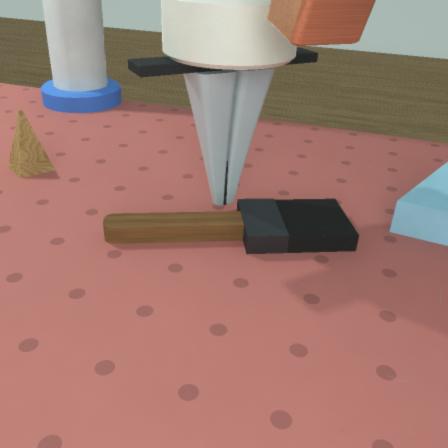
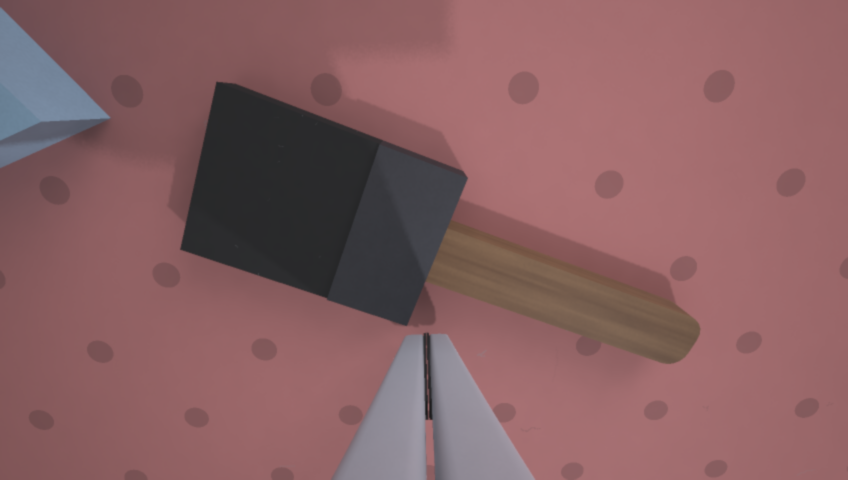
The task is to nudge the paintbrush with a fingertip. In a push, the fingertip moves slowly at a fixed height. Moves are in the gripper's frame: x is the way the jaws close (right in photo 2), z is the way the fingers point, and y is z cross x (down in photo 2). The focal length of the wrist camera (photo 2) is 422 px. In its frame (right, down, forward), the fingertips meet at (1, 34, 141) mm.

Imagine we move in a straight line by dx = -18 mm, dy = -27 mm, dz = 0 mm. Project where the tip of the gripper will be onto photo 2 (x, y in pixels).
(366, 266)

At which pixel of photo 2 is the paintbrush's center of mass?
(415, 241)

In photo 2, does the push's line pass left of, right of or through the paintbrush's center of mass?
Left of it

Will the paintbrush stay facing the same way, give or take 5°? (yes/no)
no

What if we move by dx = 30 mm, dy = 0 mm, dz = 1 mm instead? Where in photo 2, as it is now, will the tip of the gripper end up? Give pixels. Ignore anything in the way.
(514, 335)
